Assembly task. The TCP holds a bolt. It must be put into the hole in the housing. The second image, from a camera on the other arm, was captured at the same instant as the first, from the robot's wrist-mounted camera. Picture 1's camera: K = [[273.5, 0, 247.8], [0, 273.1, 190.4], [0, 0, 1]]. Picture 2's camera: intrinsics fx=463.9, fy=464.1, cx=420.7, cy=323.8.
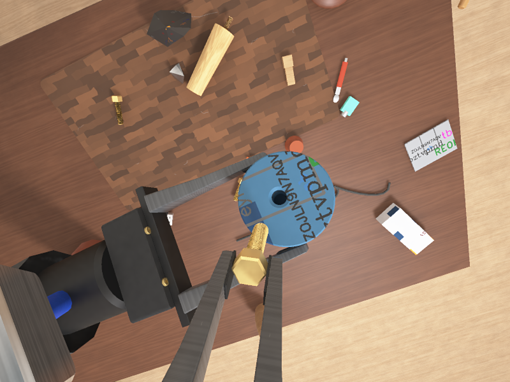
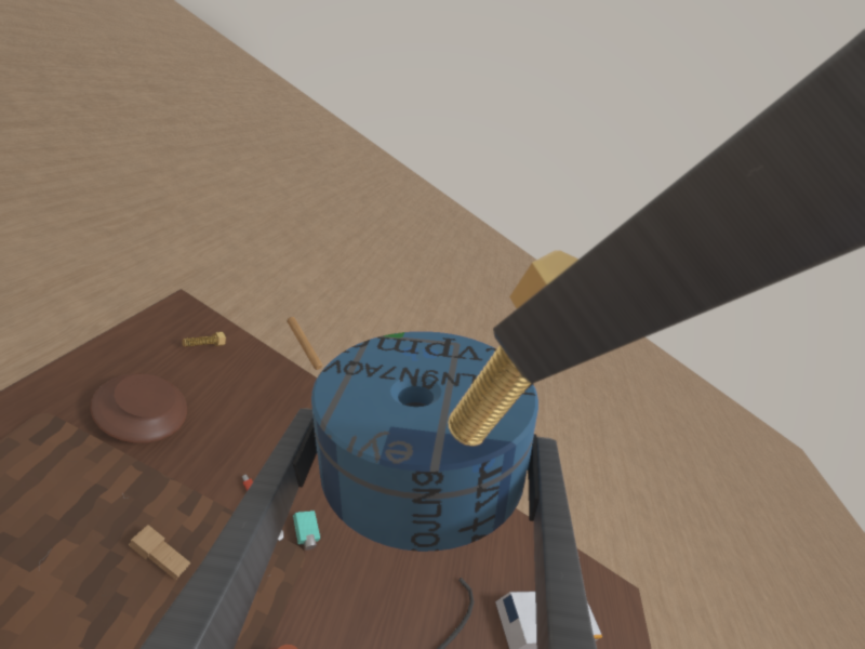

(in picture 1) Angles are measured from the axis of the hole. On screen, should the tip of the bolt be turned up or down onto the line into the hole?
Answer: down
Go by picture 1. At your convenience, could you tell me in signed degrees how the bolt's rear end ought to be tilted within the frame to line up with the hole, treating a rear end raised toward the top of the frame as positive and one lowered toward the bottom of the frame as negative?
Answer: +24°
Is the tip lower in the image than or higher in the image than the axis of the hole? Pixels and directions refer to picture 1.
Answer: lower
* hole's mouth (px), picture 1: (279, 197)
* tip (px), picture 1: (261, 229)
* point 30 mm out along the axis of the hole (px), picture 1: (275, 190)
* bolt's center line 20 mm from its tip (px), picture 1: (255, 248)
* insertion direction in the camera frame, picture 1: [0.16, 0.12, 0.98]
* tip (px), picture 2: (465, 428)
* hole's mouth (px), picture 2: (416, 390)
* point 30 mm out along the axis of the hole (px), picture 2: (418, 268)
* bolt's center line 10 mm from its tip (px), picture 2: (489, 398)
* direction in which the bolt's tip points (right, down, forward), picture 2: [-0.35, 0.68, 0.64]
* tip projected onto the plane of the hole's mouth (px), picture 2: (464, 444)
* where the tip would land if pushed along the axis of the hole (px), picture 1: (261, 229)
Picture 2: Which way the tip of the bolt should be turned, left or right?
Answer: It should be turned to the right.
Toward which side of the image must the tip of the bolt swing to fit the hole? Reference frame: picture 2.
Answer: Right
